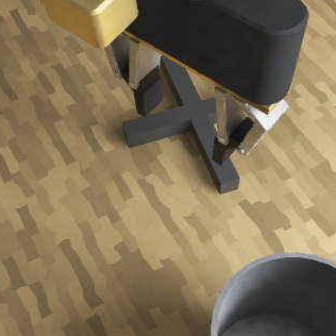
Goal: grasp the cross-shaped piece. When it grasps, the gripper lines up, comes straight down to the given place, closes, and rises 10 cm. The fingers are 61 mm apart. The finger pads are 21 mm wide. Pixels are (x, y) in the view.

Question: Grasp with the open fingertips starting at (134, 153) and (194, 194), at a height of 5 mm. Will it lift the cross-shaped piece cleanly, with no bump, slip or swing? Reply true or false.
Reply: false
